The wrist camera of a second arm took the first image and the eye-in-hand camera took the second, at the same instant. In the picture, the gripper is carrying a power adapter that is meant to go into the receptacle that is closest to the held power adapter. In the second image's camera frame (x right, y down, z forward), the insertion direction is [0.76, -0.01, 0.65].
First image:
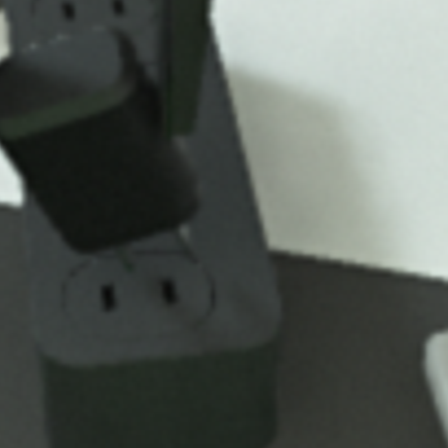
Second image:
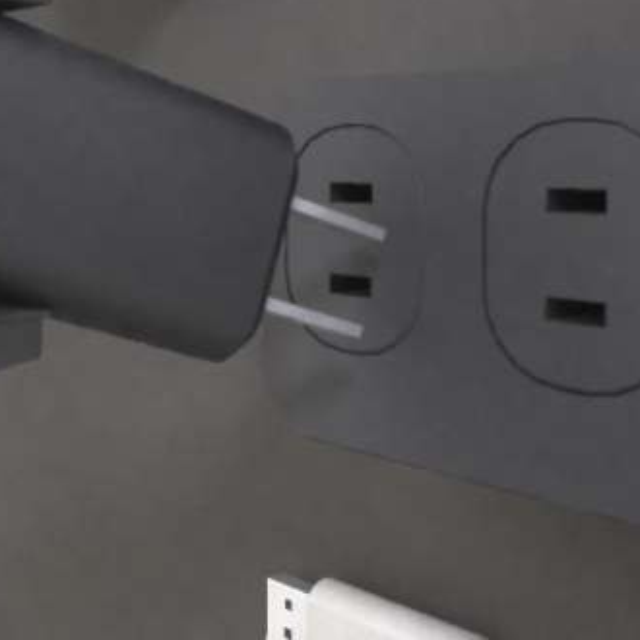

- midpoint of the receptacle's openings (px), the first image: (138, 294)
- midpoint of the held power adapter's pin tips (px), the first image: (158, 251)
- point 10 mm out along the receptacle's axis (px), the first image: (137, 260)
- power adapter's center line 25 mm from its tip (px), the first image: (121, 188)
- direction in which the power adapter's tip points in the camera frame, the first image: [0.26, 0.48, 0.84]
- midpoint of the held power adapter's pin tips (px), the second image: (360, 282)
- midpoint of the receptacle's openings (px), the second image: (350, 239)
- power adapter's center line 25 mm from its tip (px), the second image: (198, 228)
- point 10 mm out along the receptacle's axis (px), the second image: (299, 242)
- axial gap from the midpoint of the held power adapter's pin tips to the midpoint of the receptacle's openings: 5 mm
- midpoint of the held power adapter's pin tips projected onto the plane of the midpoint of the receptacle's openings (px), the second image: (387, 279)
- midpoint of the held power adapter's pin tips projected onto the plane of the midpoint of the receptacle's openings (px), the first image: (159, 269)

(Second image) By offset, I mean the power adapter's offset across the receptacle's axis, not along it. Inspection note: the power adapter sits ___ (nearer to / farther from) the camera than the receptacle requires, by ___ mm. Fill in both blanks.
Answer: Nearer to, 6 mm

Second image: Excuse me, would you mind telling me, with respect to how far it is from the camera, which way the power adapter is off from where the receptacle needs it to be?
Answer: Too near the camera

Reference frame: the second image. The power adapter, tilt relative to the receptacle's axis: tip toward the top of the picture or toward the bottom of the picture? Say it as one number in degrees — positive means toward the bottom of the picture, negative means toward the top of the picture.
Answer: 19.3

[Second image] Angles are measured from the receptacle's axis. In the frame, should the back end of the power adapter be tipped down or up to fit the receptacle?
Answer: down

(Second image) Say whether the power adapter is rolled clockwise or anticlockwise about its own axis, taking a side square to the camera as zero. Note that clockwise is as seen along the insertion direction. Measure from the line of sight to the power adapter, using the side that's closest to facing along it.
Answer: anticlockwise

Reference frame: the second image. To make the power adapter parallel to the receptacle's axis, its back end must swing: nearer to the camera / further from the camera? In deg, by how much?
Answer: 10.7 degrees nearer

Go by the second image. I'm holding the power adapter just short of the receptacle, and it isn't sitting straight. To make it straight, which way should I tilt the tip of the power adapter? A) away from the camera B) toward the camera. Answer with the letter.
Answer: A

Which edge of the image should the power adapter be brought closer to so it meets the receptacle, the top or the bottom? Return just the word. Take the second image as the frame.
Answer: top

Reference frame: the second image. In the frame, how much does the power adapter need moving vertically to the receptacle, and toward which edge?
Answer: 6 mm, toward the top edge

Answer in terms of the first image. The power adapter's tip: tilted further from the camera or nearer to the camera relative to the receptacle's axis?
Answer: further

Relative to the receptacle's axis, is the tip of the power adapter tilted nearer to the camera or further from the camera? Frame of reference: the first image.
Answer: further
